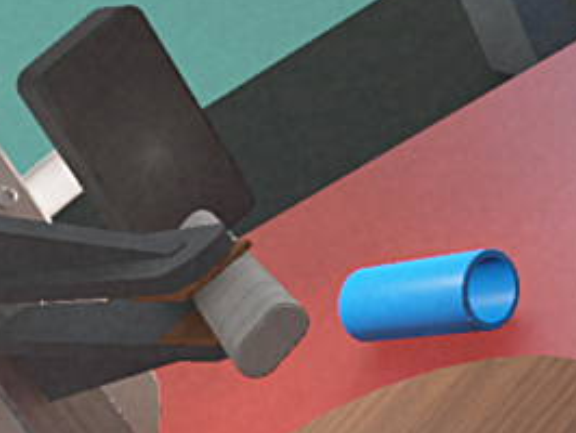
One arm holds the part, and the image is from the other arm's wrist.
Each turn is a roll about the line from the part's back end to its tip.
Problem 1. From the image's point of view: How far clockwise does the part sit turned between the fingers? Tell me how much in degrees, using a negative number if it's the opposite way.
-17

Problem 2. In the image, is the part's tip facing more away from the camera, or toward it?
Toward
